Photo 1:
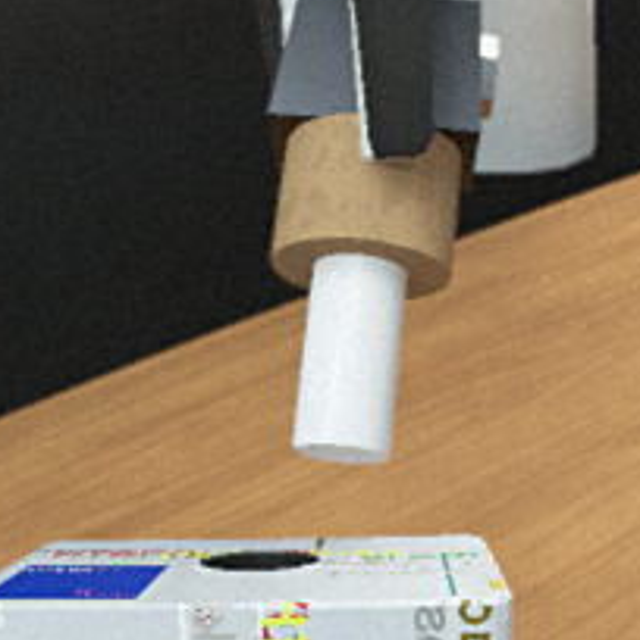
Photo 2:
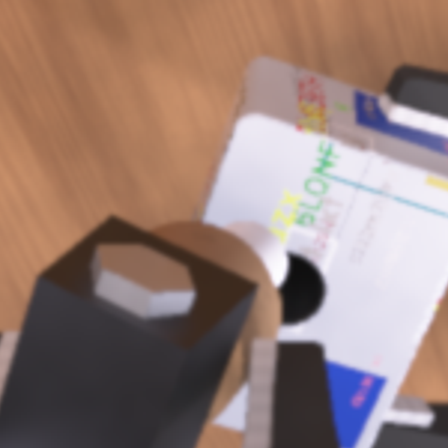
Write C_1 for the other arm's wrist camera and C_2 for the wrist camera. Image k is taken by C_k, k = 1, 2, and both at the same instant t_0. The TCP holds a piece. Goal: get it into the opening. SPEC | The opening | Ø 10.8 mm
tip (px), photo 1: (341, 453)
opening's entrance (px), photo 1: (259, 560)
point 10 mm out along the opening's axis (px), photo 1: (255, 458)
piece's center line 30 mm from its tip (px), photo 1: (370, 184)
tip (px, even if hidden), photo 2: (248, 258)
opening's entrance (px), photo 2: (282, 289)
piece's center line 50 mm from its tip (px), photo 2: (79, 409)
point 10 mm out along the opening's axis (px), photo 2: (280, 327)
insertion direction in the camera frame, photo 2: [-0.02, -0.33, 0.94]
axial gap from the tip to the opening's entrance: 10 mm
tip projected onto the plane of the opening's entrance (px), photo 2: (253, 224)
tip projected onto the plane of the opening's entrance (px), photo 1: (343, 547)

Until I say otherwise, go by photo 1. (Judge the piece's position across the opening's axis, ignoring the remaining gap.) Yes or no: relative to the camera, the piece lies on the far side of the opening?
Yes

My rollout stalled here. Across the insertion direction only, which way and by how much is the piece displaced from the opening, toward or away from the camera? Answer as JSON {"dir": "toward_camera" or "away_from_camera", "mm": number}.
{"dir": "away_from_camera", "mm": 6}

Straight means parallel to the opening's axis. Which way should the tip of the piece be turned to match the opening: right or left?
Right

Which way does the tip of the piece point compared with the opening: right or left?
Left

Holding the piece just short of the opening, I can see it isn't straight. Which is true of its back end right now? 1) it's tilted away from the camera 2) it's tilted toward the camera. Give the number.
1

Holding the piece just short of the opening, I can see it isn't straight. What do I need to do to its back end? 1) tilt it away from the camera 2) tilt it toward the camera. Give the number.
2

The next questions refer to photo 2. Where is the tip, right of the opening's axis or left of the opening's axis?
left

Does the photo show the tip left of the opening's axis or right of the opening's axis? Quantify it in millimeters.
left, 5 mm
